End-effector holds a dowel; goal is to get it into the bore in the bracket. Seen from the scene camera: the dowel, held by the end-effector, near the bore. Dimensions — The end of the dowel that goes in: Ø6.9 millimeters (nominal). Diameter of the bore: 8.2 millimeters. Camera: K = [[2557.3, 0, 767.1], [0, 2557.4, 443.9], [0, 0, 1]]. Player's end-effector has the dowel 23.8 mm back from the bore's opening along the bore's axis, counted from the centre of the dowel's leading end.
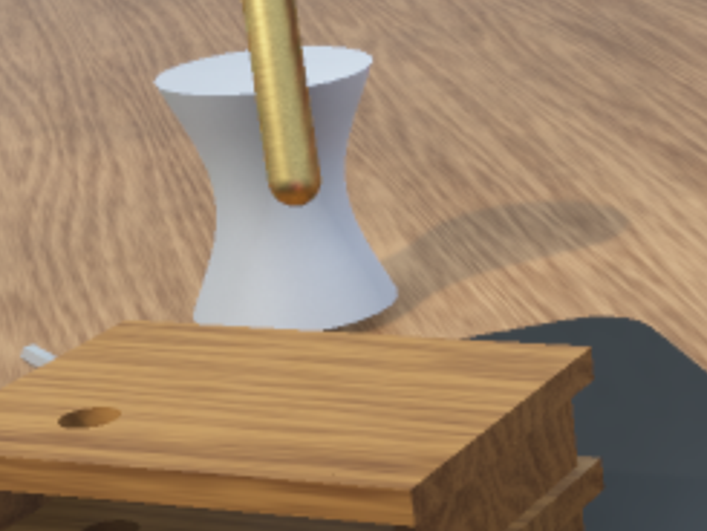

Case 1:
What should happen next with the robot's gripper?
Tilt the dowel's top 19° towards the camera, pivoting on its tip. Move the dowel 31 mm left and 4 mm towards the camera. Then guide it straight in.
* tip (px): [298, 205]
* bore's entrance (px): [89, 417]
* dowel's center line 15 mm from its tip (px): [281, 92]
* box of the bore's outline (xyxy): [57, 407, 120, 428]
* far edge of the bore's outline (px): [89, 407]
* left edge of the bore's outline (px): [57, 422]
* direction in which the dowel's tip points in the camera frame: [0.14, 0.99, 0.03]
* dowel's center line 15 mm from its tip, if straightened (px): [283, 93]
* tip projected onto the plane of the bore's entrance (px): [321, 376]
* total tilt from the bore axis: 19°
